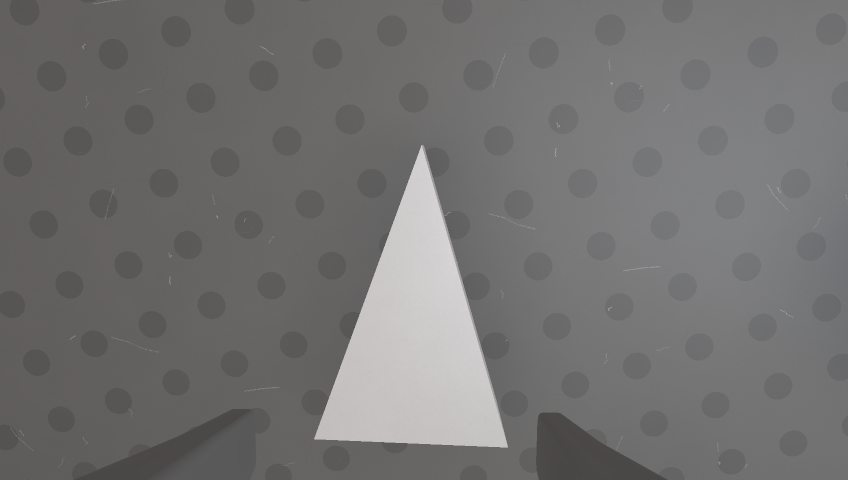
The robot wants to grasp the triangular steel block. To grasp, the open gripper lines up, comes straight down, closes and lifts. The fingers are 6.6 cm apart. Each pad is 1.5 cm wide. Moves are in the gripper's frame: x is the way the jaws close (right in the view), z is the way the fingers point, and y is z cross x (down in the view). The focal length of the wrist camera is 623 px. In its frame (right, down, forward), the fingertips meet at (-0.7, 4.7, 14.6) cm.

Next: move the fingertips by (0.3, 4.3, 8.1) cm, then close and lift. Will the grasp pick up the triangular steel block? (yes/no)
no
